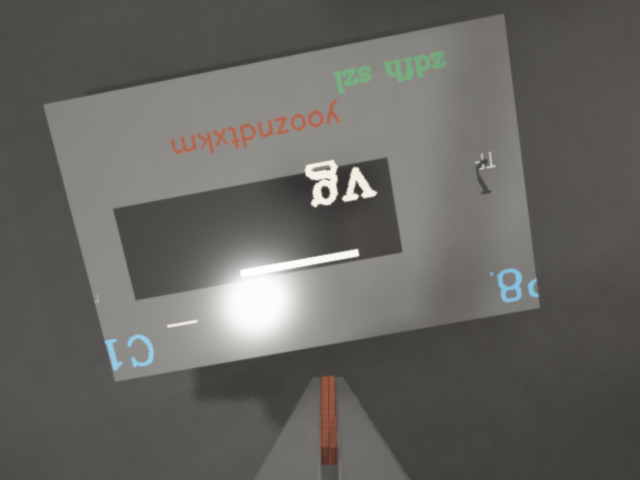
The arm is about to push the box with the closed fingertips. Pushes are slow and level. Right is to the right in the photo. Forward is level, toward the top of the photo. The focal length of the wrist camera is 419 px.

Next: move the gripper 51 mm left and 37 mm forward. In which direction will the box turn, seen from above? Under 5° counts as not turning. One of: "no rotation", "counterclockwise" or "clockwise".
clockwise

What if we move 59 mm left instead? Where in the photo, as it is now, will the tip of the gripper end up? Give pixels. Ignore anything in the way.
(167, 383)

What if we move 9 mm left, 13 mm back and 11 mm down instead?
(305, 401)

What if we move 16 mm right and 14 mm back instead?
(369, 421)

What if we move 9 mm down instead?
(327, 374)

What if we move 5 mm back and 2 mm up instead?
(327, 399)
